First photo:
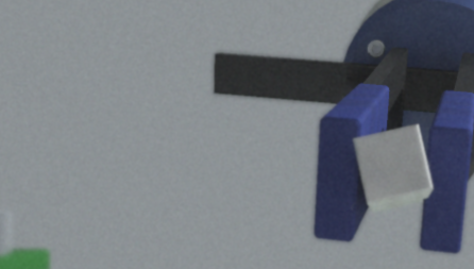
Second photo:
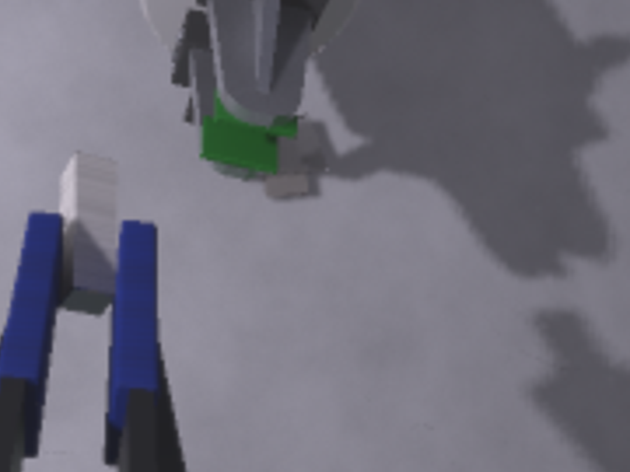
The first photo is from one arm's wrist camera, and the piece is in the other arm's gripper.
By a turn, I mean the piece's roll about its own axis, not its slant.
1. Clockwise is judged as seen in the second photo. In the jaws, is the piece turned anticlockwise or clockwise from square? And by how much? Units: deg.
Clockwise, 19 degrees
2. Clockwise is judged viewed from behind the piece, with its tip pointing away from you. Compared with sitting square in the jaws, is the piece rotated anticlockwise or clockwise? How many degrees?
Clockwise, 19 degrees
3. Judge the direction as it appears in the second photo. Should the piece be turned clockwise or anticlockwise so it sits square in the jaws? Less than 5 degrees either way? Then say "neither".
Anticlockwise
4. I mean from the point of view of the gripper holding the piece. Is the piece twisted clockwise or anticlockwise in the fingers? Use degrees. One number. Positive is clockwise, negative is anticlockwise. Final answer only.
19
